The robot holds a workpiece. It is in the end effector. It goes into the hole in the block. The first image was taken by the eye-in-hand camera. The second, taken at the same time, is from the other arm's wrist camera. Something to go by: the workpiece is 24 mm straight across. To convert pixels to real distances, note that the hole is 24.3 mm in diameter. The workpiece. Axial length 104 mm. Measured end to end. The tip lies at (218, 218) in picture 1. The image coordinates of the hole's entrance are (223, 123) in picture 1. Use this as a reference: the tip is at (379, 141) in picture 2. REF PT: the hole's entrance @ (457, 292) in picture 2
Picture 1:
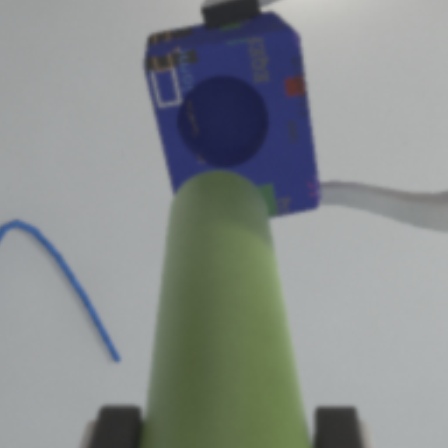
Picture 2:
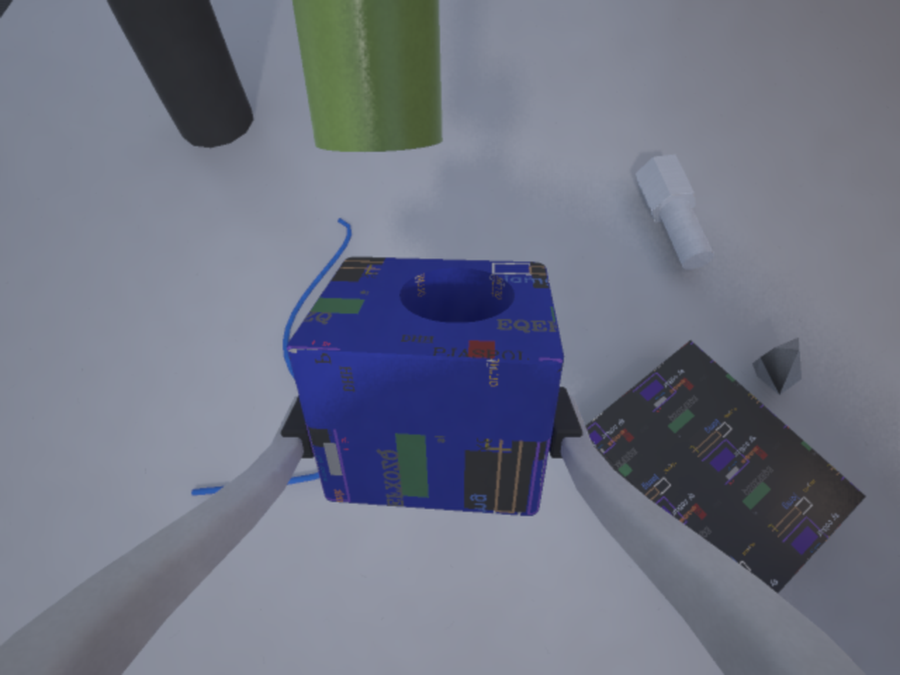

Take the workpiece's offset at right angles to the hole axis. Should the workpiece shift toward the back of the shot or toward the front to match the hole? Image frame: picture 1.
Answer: Toward the front

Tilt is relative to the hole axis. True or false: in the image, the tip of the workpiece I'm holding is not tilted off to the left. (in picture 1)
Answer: True

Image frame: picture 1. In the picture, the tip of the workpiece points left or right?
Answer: right

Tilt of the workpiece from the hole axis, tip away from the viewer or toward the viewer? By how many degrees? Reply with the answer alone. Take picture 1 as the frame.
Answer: Toward, 1°

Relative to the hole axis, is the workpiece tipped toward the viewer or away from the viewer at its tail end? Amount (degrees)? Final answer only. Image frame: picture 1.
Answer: Away, 1°

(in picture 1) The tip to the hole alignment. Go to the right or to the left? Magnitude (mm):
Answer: Right, 6.3 mm

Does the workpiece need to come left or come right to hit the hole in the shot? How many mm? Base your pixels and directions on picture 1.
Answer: Right, 6.3 mm
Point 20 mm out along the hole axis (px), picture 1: (228, 143)
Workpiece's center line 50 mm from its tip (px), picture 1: (222, 319)
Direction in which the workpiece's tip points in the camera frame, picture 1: [-0.07, -0.51, 0.86]
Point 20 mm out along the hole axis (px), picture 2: (457, 198)
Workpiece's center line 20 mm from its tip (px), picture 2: (368, 13)
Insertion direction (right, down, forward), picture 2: [0.01, 0.83, 0.56]
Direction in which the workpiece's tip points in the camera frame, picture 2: [0.02, 0.86, 0.51]
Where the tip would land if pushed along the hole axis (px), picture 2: (391, 277)
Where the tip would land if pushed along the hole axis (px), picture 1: (212, 182)

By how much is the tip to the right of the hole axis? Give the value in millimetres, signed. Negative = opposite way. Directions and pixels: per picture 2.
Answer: -14.1

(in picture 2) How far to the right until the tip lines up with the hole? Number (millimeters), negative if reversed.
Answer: 14.1
